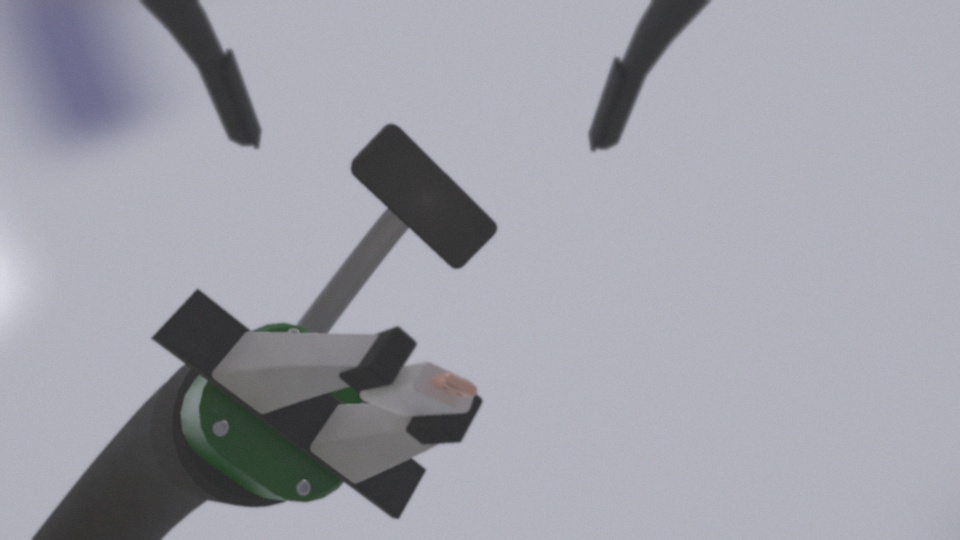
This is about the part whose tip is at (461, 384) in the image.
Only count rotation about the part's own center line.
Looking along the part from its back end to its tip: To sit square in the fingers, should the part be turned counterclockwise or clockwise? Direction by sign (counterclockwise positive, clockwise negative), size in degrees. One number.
15

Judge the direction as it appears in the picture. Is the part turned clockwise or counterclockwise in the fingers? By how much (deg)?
15° counterclockwise
